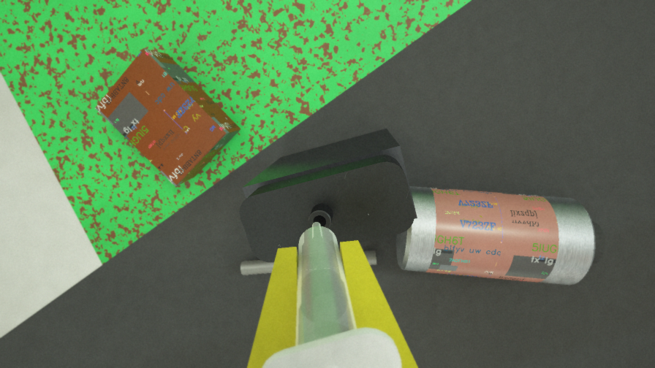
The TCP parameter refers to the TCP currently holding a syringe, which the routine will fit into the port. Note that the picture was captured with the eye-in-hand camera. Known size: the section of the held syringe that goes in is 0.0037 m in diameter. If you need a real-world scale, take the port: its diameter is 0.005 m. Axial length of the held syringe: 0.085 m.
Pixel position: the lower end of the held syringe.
[316, 225]

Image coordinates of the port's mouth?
[319, 221]

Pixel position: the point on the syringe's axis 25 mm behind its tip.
[319, 257]

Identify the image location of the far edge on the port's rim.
[317, 227]

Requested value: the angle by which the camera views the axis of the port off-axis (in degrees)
21

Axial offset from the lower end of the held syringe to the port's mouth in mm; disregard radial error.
8.1 mm

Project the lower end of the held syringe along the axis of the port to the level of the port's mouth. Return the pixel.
[318, 218]

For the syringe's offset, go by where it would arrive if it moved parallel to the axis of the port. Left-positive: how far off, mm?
0.6 mm

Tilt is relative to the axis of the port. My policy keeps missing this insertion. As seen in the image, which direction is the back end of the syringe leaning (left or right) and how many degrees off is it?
Right, 9 degrees

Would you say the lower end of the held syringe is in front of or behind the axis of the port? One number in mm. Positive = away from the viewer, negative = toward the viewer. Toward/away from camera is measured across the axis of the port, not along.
-1.2

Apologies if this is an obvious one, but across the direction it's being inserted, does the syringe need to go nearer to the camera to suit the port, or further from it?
further
